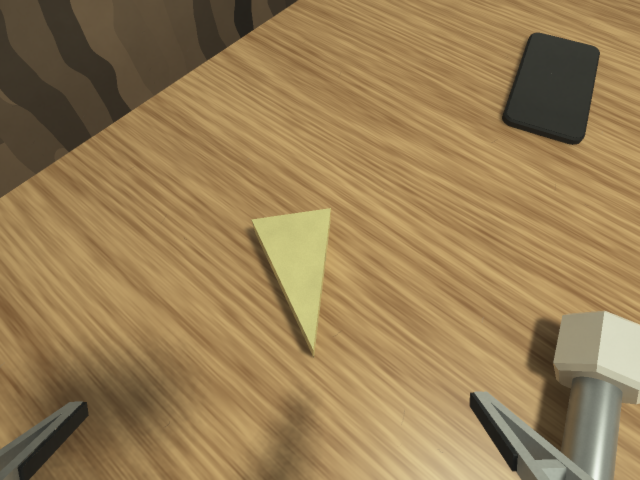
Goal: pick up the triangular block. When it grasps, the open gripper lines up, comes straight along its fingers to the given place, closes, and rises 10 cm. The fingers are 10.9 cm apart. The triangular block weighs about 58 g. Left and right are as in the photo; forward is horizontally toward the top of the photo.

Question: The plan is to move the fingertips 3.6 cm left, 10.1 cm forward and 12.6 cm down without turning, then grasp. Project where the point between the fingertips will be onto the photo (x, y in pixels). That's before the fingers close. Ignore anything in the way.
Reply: (252, 272)

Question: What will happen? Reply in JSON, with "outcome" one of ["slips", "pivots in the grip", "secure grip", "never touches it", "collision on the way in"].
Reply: {"outcome": "secure grip"}

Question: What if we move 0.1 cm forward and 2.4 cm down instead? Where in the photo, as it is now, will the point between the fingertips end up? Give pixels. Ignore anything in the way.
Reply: (286, 409)

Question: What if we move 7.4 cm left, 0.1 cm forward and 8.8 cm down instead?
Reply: (144, 427)
